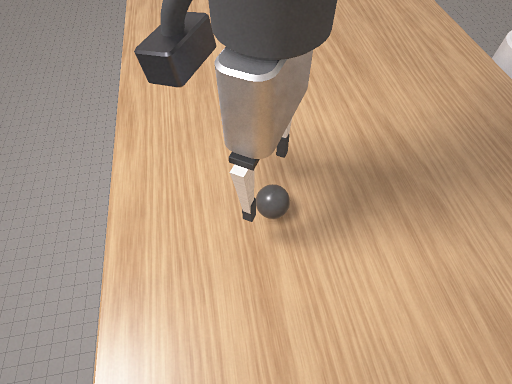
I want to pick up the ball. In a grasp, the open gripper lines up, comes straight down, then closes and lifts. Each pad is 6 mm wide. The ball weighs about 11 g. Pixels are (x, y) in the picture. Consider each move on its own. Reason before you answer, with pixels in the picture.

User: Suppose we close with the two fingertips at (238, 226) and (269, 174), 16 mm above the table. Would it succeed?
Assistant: Way in: clear.
The fingers overlap it by 9 mm from their tips.
They only catch its edge, so the first finger pushes it aside.
Answer: No.

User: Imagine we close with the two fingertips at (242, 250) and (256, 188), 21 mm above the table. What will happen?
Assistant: Way in: clear.
The fingers overlap it by 3 mm from their tips.
They only catch its edge, so the first finger pushes it aside.
Answer: A finger catches its edge, and pushes it aside.

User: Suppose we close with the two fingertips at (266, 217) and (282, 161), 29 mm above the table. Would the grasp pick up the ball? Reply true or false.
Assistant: Way in: clear.
The fingers overlap it by 3 mm from their tips.
They meet a corner or a slope.
That's too steep for friction to hold.
Answer: false

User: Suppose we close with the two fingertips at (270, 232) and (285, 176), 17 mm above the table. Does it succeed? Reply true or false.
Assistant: Way in: clear.
The fingers overlap it by 15 mm from their tips.
Width at the pads: 30 mm
Once gripped, the pads press on it about 15° from head-on.
Weight: about 11 g
Center of mass: (272, 201), 6 mm horizontally from the middle of where it's gripped
The pads can hold that.
Answer: true

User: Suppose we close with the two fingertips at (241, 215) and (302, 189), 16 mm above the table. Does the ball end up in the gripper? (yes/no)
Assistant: Way in: clear.
The fingers overlap it by 17 mm from their tips.
Width at the pads: 32 mm
Once gripped, the pads press on it head-on.
Weight: about 11 g
Center of mass: (272, 201), 0 mm horizontally from the middle of where it's gripped
The pads can hold that.
Answer: yes

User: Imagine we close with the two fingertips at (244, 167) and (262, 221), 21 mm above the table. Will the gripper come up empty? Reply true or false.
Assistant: Way in: clear.
The fingers overlap it by 5 mm from their tips.
They only catch its edge, so the first finger pushes it aside.
Answer: true
